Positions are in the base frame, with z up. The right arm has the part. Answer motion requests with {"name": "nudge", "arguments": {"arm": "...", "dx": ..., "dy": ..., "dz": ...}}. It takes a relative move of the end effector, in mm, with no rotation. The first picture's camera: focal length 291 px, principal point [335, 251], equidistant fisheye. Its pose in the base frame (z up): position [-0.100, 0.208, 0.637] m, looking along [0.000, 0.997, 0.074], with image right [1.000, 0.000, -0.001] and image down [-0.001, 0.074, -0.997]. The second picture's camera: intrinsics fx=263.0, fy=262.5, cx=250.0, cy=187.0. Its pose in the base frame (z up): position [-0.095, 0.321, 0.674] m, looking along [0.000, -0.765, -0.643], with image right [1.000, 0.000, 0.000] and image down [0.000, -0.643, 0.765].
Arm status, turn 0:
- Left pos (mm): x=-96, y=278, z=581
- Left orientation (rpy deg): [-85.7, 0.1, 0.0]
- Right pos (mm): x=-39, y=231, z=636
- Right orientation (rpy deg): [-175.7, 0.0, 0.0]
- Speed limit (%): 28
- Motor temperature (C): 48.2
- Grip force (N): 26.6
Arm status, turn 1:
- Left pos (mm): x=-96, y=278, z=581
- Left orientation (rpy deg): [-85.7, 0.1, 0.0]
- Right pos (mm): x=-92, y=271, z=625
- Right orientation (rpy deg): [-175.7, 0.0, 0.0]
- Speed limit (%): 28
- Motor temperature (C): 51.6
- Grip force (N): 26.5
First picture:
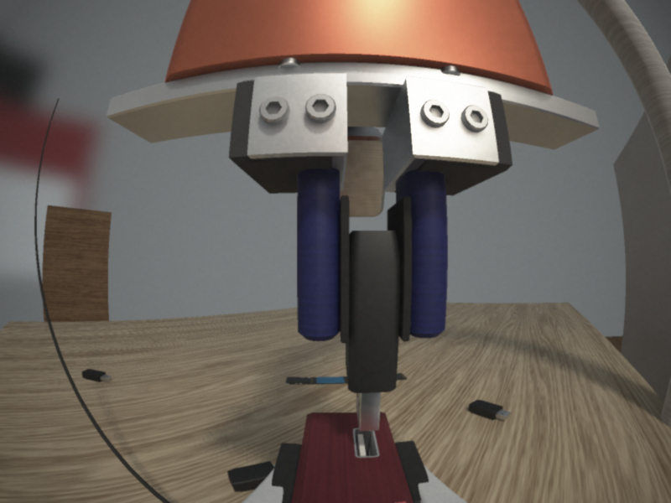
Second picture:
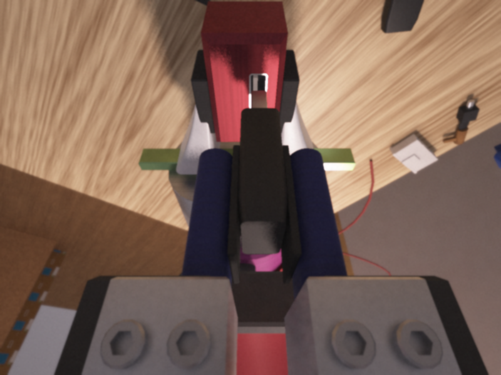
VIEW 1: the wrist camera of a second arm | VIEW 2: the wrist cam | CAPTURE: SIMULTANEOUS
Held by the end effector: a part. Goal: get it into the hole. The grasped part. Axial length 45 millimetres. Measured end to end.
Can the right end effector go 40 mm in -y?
{"name": "nudge", "arguments": {"arm": "right", "dx": 0, "dy": -40, "dz": 0}}
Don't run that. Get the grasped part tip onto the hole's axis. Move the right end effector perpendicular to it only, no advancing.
{"name": "nudge", "arguments": {"arm": "right", "dx": 0, "dy": 0, "dz": 0}}
